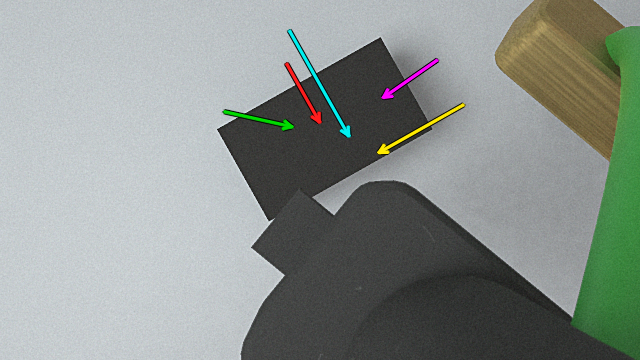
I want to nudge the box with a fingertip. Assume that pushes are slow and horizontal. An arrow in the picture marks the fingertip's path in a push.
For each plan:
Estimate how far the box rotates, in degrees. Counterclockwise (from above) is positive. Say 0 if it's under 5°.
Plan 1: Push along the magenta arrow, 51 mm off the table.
0
